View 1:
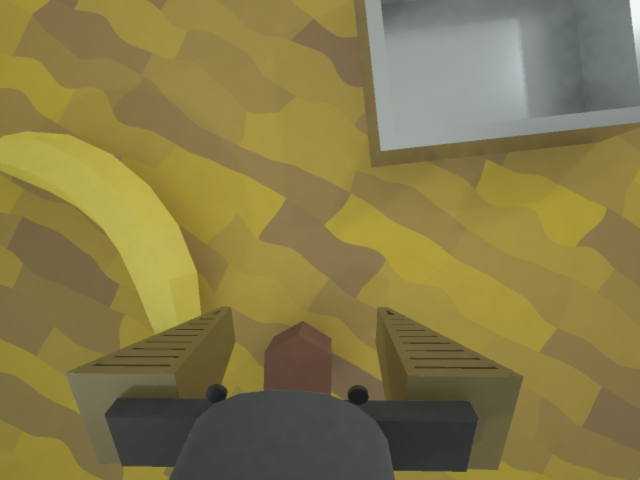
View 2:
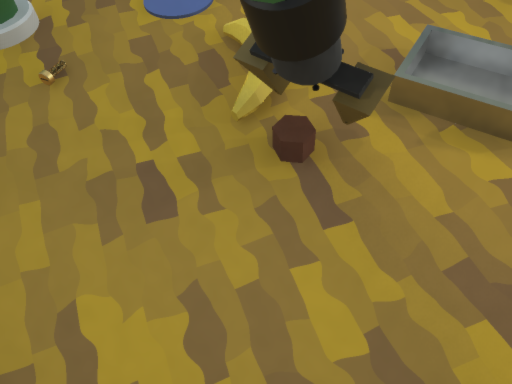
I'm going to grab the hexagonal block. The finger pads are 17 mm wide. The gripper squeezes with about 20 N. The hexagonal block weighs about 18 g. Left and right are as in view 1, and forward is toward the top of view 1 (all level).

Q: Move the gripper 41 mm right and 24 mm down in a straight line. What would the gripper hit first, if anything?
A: The hexagonal block
